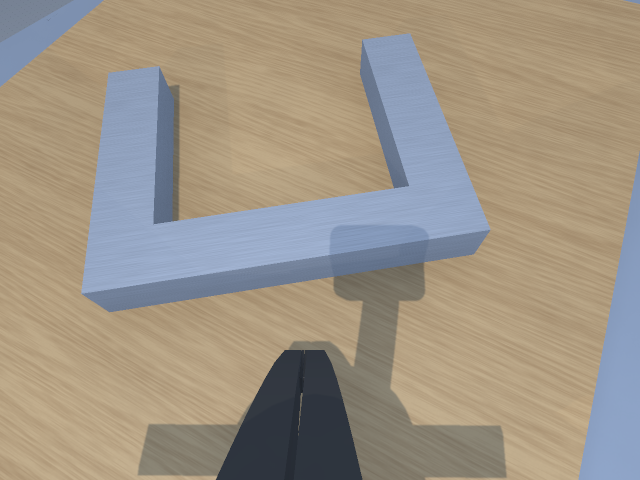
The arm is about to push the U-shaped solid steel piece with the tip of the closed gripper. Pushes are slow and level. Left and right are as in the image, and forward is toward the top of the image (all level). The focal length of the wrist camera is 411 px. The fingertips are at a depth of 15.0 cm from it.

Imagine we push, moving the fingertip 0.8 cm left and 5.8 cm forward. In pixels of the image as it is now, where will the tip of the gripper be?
(288, 220)

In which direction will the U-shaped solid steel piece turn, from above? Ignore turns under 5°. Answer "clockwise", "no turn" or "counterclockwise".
no turn
